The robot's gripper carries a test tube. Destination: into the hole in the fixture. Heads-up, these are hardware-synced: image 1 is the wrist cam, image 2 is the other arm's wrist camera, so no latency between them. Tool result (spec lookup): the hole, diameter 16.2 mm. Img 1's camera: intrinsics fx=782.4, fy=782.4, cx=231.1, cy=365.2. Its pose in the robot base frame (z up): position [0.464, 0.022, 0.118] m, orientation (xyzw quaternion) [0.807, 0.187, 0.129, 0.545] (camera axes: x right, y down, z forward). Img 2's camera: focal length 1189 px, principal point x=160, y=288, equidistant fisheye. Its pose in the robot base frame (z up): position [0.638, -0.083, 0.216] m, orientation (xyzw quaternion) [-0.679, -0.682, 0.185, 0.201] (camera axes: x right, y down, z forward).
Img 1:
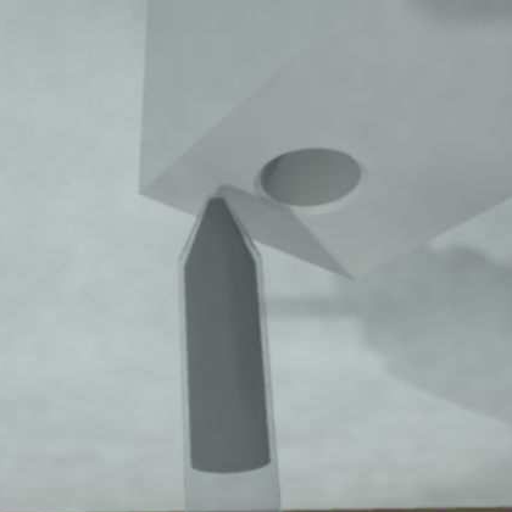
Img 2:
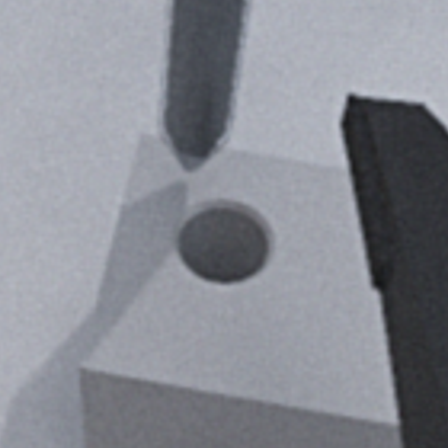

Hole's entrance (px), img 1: x=310, y=184
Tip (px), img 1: x=216, y=198
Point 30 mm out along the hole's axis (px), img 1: x=319, y=355
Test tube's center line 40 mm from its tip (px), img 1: x=229, y=441
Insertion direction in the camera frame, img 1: [0.00, -0.93, 0.37]
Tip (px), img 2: x=190, y=165
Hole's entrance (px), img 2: x=223, y=241
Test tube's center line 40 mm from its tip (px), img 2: x=207, y=14
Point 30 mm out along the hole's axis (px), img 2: x=236, y=133
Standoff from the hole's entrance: 0.34 cm
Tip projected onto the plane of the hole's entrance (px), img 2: x=189, y=176
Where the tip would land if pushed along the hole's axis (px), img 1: x=216, y=179
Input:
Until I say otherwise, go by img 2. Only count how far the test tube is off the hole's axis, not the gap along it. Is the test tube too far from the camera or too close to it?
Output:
Too far from the camera, by 13.5 mm.
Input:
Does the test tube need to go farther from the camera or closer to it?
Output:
Closer to the camera, by 13.5 mm.
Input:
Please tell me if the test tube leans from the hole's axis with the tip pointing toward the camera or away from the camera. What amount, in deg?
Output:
Away, 2 deg
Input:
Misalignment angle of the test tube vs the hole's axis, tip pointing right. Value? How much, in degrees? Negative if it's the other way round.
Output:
-1
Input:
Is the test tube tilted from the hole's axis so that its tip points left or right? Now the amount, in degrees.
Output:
Left, 1 deg
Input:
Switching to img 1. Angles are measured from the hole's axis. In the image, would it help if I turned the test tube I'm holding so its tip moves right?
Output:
Yes
